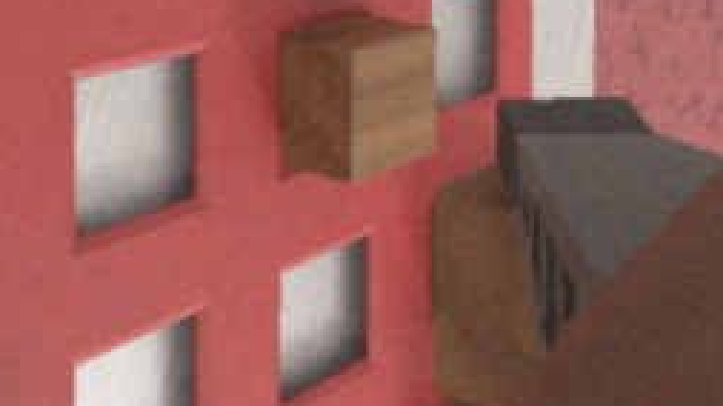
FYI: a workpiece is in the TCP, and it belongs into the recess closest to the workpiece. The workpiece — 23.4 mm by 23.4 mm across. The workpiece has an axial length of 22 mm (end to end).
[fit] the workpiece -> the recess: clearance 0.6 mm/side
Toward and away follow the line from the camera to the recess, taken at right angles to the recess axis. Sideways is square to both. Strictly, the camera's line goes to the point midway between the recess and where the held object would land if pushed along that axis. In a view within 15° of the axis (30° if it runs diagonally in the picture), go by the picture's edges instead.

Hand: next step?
It's lined up and straight, so slide it straight in.
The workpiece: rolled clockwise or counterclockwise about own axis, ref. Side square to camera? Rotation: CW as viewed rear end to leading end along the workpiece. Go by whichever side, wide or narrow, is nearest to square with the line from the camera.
counterclockwise
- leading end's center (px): (489, 255)
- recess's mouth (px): (144, 143)
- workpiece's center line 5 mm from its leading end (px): (523, 266)
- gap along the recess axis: 67 mm
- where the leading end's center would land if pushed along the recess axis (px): (144, 143)
